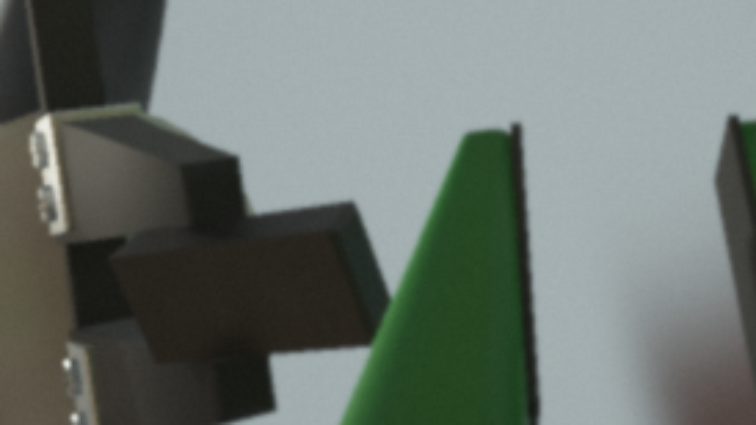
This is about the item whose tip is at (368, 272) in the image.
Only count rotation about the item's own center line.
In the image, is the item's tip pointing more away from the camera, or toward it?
toward

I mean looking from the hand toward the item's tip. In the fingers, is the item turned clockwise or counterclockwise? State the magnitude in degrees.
clockwise, 22 deg

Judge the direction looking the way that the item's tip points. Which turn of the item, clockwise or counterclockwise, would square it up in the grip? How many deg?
counterclockwise, 22 deg
